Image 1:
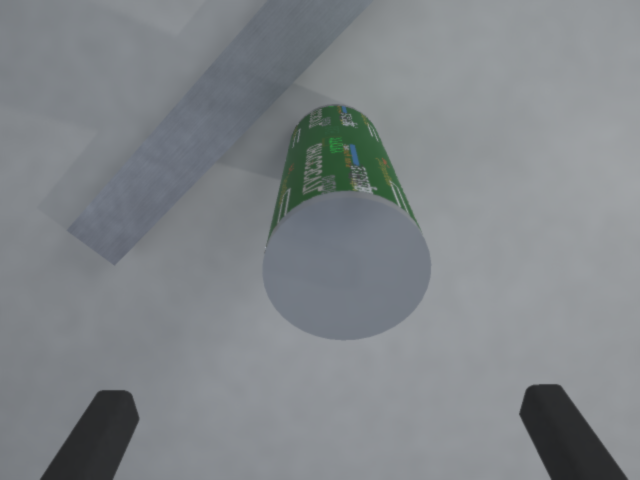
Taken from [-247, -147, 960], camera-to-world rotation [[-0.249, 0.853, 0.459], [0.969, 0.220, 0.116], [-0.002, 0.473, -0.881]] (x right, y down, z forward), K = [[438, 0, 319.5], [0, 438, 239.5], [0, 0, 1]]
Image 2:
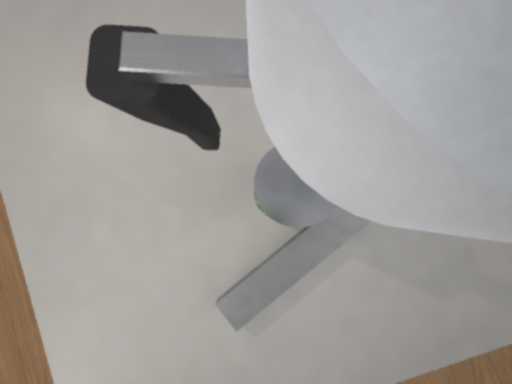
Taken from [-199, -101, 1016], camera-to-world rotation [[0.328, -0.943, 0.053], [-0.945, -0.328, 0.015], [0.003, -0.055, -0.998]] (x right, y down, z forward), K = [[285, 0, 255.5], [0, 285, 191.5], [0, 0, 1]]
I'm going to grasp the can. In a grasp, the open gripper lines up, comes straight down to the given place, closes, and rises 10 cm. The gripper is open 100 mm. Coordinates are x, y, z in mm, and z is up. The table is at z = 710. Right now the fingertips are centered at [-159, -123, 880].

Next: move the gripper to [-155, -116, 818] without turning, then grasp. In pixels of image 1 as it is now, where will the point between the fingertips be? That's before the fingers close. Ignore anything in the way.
[339, 287]

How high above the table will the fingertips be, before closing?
108 mm

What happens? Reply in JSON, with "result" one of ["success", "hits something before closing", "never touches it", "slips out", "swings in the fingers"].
{"result": "slips out"}

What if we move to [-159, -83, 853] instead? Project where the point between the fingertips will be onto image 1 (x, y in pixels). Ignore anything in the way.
[445, 358]

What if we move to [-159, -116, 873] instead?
[350, 388]

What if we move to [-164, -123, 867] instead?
[331, 354]

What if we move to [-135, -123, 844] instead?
[309, 368]
